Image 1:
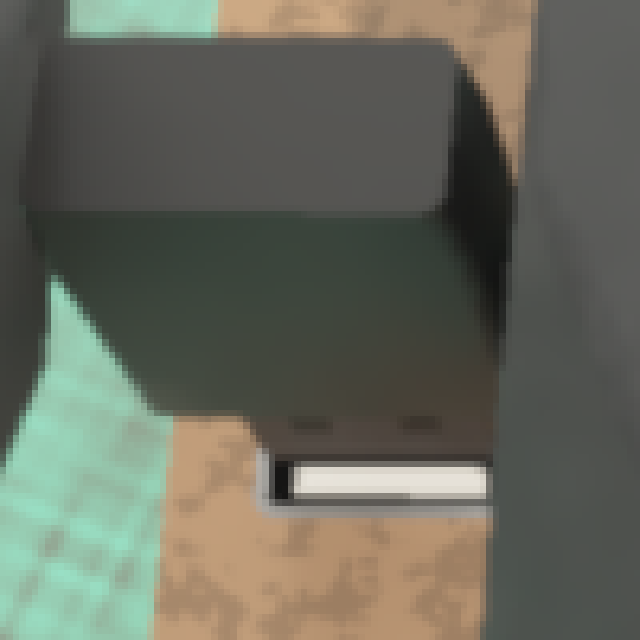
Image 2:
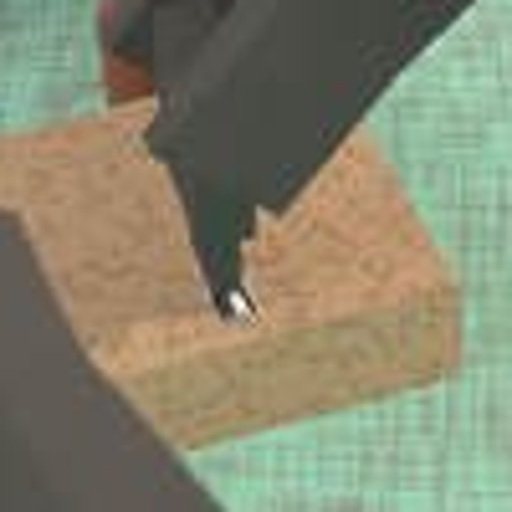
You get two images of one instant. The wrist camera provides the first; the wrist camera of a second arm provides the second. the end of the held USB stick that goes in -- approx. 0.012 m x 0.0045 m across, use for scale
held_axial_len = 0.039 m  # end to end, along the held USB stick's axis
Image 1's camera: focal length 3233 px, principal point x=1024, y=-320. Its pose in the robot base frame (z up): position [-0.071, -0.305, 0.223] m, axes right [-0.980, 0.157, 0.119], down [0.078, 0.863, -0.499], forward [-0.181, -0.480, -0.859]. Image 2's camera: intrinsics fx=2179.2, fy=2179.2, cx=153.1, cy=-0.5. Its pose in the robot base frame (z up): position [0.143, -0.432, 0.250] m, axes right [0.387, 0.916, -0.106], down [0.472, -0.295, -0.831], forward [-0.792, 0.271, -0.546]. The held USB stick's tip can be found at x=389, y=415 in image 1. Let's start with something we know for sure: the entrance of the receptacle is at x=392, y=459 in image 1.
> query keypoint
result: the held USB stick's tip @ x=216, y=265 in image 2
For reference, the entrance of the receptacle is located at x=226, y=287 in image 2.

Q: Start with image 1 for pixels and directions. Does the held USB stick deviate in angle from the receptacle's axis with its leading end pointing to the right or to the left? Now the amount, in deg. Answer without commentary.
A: Right, 5.8°
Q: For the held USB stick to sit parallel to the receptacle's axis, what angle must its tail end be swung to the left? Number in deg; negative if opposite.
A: -5.8
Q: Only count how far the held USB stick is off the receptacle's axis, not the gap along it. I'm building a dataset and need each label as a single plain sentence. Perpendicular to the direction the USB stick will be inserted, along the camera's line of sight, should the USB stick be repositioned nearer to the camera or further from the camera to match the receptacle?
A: It should be repositioned nearer to the camera.
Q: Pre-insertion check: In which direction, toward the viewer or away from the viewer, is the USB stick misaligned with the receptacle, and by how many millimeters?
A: Away from the viewer, 1.0 mm
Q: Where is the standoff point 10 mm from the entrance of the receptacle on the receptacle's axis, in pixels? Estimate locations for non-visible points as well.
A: x=382, y=399
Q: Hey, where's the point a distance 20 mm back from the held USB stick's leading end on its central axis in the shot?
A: x=320, y=281
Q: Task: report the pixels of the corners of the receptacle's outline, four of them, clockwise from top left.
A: x=274, y=412, x=515, y=415, x=510, y=506, x=266, y=504
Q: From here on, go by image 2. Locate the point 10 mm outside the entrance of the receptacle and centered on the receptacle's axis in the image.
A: x=219, y=230
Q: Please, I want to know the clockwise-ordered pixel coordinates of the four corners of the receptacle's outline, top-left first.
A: x=196, y=264, x=229, y=255, x=257, y=311, x=222, y=320
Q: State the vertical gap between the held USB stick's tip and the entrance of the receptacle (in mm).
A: 4.2 mm
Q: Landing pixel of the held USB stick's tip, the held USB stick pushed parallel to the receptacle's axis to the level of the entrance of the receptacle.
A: x=219, y=289
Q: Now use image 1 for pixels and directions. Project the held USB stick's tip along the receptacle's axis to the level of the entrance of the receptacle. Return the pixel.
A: x=393, y=440
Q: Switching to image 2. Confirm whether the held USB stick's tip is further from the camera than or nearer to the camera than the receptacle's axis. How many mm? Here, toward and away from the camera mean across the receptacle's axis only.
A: Nearer, 0.2 mm
